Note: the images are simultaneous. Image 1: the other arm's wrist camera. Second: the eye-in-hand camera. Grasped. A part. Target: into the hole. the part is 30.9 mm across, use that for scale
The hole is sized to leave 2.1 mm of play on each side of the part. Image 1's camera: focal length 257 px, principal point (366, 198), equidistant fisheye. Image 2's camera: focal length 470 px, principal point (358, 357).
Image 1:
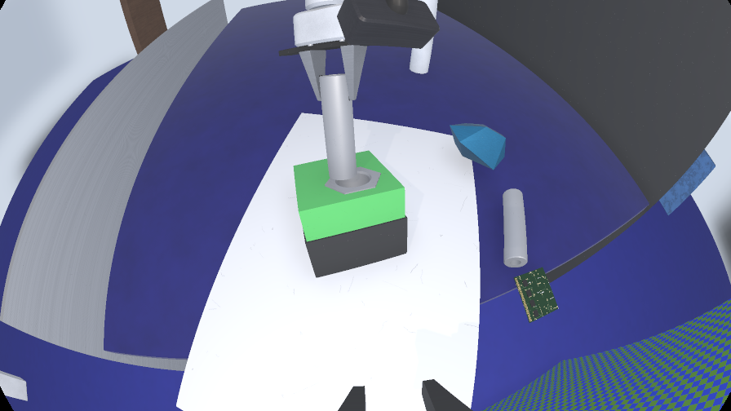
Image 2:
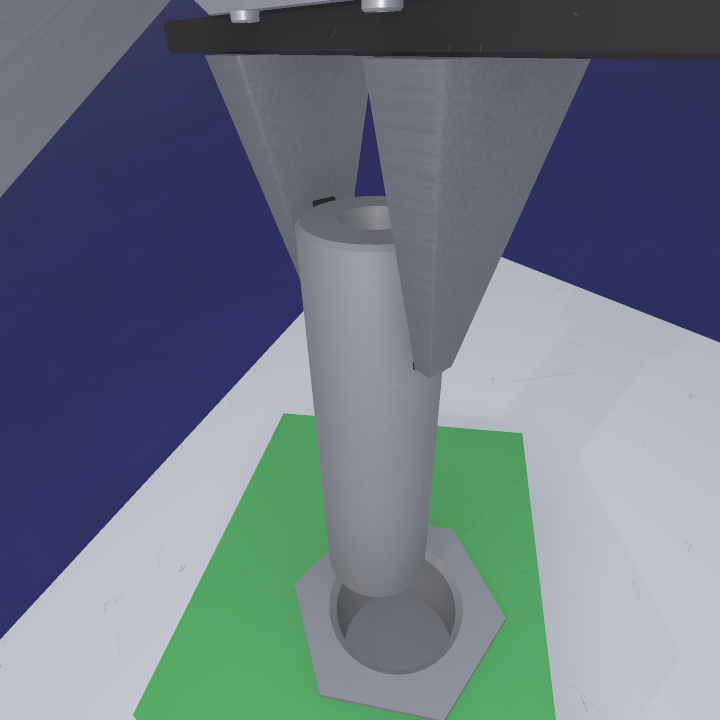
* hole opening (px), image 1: (353, 178)
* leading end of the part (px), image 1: (343, 174)
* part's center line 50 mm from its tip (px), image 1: (339, 130)
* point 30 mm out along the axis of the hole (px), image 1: (350, 152)
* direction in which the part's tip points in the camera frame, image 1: [0.04, 0.87, 0.50]
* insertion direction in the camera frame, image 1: [0.09, 0.86, 0.51]
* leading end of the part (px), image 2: (377, 550)
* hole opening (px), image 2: (395, 600)
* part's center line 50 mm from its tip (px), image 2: (376, 436)
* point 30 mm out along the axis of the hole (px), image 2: (391, 538)
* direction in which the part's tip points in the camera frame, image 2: [0.03, 0.82, 0.57]
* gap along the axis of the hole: 0.8 mm
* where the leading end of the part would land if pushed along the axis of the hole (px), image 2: (377, 551)
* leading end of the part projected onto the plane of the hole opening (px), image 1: (343, 174)
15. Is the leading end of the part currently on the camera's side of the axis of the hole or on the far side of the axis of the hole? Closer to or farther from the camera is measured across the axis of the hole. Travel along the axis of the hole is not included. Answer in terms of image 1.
far side
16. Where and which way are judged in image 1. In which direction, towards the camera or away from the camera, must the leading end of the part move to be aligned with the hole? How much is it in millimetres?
towards, 13.4 mm
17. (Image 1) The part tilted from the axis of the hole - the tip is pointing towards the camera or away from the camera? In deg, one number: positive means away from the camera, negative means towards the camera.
-1
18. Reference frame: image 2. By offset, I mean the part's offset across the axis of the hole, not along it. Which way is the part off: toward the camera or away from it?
Away from the camera, 16.4 mm.
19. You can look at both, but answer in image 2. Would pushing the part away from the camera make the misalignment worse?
Yes
